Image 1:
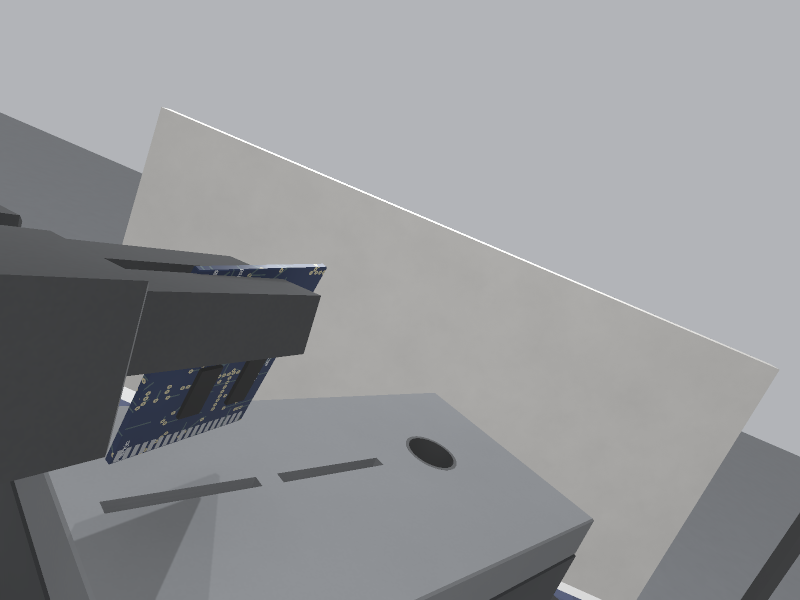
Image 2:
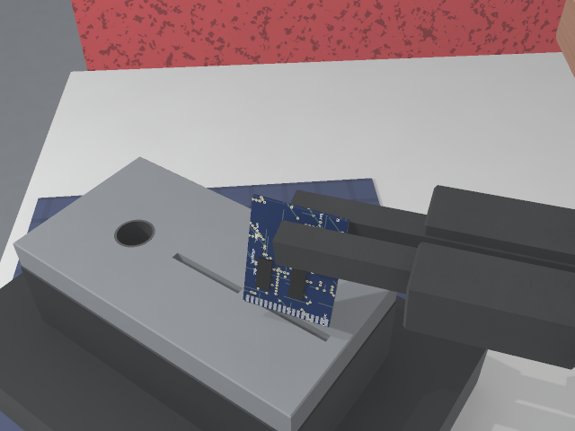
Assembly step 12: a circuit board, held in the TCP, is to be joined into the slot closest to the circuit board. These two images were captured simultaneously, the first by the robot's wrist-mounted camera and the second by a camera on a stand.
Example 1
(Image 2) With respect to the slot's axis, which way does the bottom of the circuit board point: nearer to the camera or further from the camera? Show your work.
If it were straight, the circuit board would be seen about 40° from end-on
It's seen about 50° from end-on
Its back end leans 50 - 40 = 10° further from the camera, so its bottom points nearer to the camera
So: nearer

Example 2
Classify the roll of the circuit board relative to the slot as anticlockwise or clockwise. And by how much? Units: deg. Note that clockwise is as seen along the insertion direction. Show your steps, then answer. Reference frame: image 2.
Across its bottom, its midline runs from (243, 299) to (329, 326)
Matched to the slot, that would run from (249, 293) to (324, 333)
So it's rolled about 16° anticlockwise
So: 16° anticlockwise

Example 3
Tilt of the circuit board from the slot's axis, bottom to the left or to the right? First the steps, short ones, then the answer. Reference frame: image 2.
Bottom at (285, 312)
50 mm back along its center line: (300, 208)
If it were straight, that would be at (284, 222)
The difference has a component of 15.9 px to the right
At about 2.76 px/mm, that's 15.9 / 2.76 = 5.8 mm
Its back end leans asin(5.8 / 50) = 7° that way, so its bottom points to the left
So: left

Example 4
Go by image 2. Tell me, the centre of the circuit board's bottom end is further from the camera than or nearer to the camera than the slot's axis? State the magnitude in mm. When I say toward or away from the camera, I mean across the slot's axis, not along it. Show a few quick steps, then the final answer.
Image 2: bottom at (285, 312), slot at (289, 317)
Image 1: bottom at (180, 437), slot at (188, 493)
Let g be the gap along the axis, d the offset away from image 2's camera, and s the offset to the right in image 2
s ≈ -1.4 mm
In image 2 it looks 1.9 mm out along the axis: 0.63 g + 0.77 d = 1.9
In image 1 it looks 11.4 mm out along the axis: 0.79 g - 0.2 d - 0.58 s = 11.4
Solving: g = 11.6 mm, d = -7.0 mm
So: 7.0 mm nearer

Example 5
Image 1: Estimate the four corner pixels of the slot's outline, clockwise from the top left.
(99, 501), (255, 476), (262, 486), (104, 513)

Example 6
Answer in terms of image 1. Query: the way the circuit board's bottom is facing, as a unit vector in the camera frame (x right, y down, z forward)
[-0.50, 0.79, 0.36]

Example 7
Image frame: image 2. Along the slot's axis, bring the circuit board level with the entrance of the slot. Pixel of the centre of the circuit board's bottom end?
(286, 330)

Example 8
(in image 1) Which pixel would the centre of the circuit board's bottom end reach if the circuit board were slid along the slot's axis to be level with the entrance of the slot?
(166, 477)
